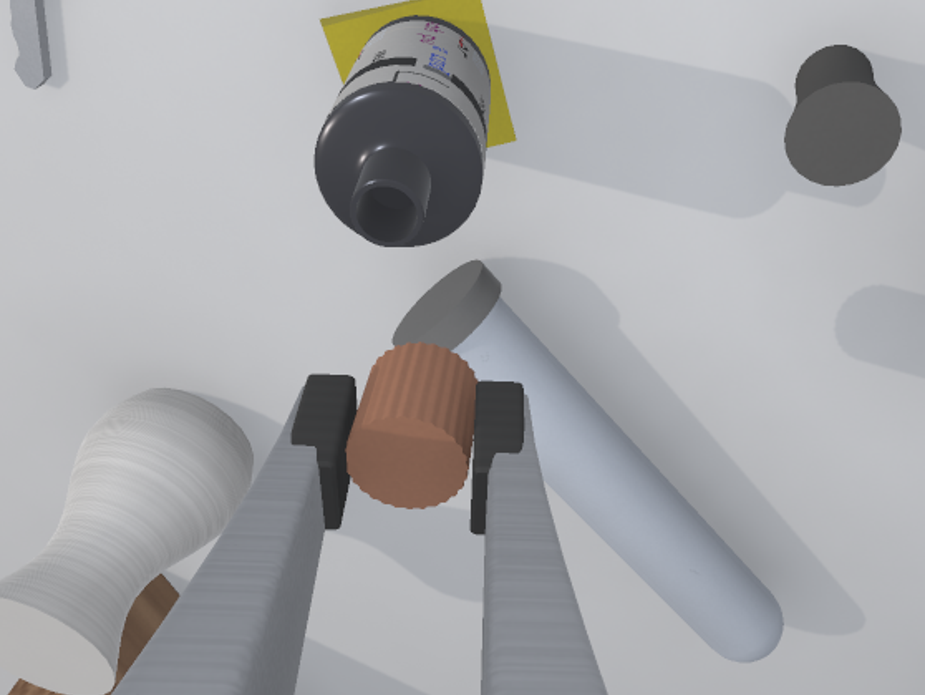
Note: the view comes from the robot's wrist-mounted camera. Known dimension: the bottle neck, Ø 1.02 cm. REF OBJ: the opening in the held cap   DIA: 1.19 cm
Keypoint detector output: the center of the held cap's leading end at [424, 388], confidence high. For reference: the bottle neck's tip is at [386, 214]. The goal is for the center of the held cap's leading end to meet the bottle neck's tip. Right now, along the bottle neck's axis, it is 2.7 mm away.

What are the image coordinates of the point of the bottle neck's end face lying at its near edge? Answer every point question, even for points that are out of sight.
[392, 180]
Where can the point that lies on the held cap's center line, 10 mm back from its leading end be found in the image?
[414, 430]
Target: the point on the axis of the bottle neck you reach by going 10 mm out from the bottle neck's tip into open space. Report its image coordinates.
[376, 250]
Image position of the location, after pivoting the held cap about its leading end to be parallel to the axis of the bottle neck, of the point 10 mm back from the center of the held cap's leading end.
[417, 430]
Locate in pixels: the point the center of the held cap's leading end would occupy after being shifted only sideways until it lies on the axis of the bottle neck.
[384, 223]
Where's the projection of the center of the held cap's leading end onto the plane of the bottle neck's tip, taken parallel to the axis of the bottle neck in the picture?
[425, 377]
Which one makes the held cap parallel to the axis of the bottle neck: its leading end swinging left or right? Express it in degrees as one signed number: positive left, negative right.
+3
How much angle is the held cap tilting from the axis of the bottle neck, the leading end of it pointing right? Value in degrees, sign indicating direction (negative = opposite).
+3
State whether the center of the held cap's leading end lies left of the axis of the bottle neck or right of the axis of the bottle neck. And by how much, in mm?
10.2 mm right
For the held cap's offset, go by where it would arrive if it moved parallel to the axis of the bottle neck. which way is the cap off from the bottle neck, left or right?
right
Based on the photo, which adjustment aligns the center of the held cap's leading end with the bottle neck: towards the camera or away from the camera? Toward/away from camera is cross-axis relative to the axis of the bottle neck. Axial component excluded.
Towards
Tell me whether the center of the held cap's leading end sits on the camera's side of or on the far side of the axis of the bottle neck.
Far side
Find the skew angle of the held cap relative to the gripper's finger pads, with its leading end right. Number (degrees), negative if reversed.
+4
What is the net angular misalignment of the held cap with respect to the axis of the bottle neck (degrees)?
3
